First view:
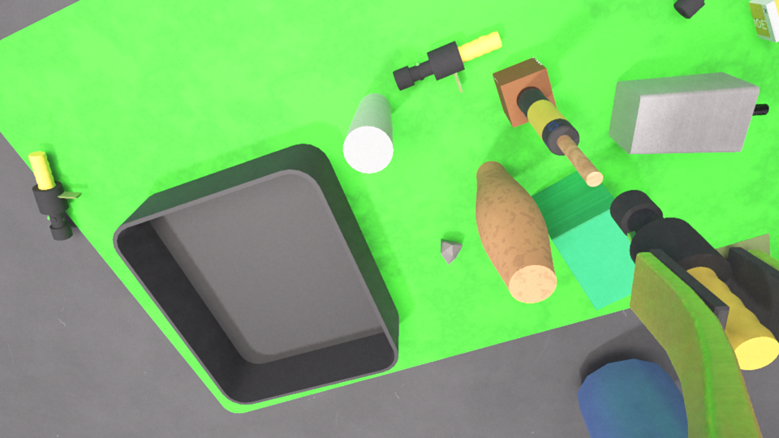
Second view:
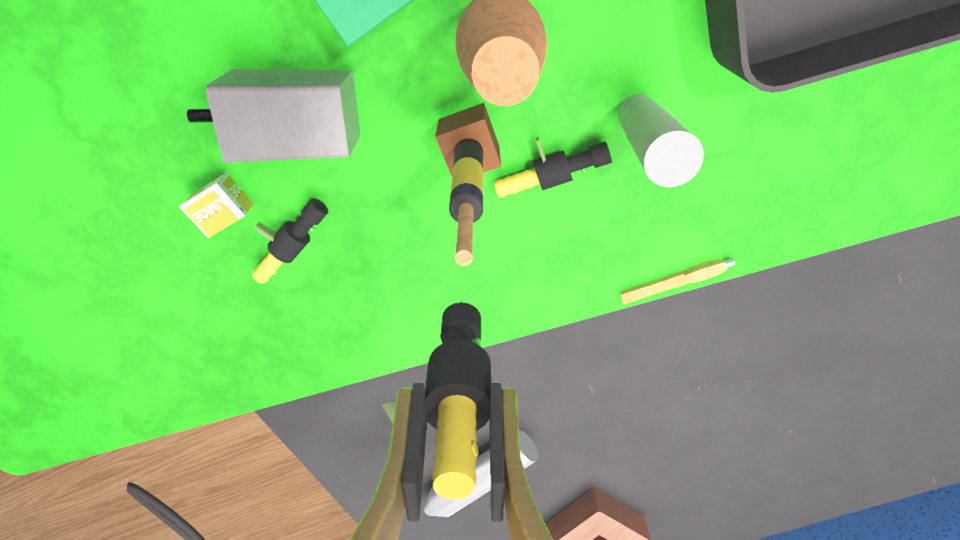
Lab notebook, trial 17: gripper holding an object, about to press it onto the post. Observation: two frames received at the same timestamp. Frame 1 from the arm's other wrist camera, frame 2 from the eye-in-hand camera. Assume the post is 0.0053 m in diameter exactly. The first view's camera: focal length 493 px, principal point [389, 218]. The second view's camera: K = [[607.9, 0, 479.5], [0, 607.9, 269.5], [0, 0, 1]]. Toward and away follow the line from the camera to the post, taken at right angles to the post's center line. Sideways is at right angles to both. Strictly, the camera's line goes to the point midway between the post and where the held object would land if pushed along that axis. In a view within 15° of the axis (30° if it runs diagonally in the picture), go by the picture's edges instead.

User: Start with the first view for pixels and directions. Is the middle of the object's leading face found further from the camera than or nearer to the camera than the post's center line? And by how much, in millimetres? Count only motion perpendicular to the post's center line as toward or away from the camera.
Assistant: Nearer, 3 mm

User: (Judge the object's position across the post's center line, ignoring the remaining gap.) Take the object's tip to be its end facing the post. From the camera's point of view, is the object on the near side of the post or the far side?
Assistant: The near side.

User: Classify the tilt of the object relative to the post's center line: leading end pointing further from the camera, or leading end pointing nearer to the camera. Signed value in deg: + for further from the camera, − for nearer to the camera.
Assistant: 0
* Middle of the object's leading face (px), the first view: [629, 206]
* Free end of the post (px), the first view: [594, 179]
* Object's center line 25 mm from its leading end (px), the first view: [672, 257]
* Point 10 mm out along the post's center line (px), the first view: [605, 192]
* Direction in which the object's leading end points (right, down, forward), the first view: [0.02, -0.49, 0.87]
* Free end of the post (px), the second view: [463, 258]
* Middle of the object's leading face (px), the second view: [461, 318]
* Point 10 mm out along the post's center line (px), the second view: [463, 275]
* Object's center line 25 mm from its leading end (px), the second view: [458, 379]
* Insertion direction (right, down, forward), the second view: [0.00, -0.51, 0.86]
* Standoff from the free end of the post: 26 mm
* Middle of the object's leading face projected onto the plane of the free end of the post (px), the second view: [463, 268]
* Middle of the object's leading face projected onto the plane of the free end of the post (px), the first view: [596, 168]

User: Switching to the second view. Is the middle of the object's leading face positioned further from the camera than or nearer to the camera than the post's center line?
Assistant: Further

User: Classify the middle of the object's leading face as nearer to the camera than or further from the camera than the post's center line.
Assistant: Further
